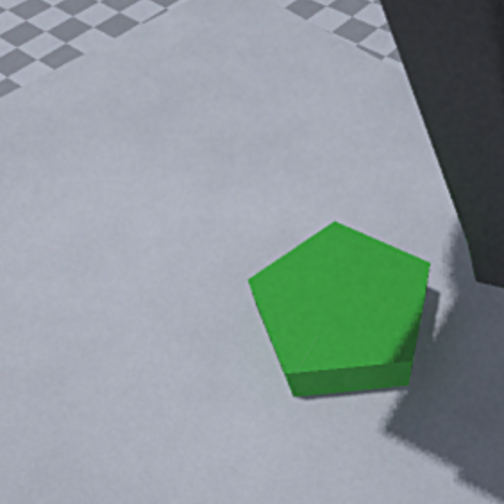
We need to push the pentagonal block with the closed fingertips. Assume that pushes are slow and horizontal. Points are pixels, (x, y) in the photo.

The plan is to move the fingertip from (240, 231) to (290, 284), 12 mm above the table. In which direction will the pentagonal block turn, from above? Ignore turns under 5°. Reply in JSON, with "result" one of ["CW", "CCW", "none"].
{"result": "CCW"}
